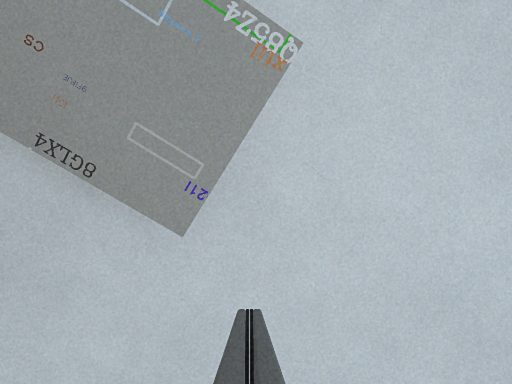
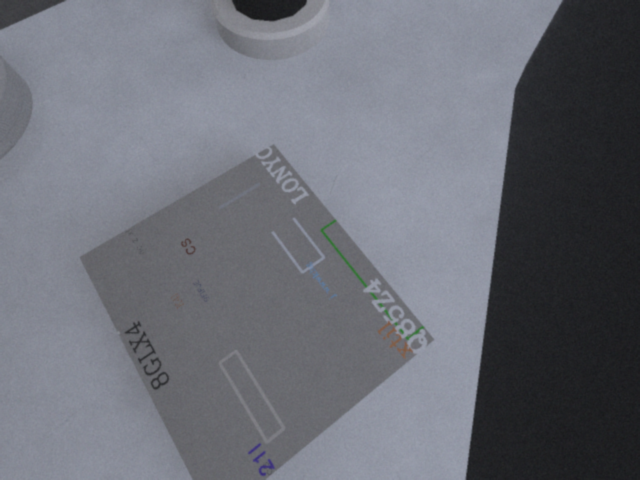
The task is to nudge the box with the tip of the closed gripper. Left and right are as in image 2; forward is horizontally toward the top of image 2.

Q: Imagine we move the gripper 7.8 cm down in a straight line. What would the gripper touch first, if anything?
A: Nothing
